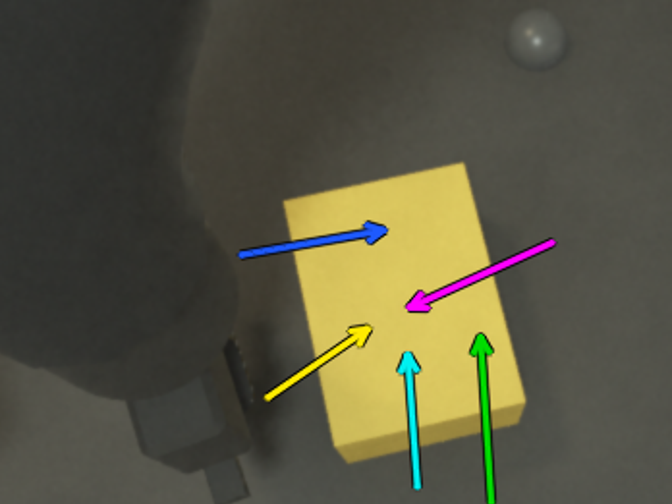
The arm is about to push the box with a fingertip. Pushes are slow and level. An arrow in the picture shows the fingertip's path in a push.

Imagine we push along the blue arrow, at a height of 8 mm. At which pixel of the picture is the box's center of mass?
[404, 315]

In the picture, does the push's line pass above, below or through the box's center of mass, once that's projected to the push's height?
Above it

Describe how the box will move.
It slides, and turns clockwise by about 35° (seen from above).
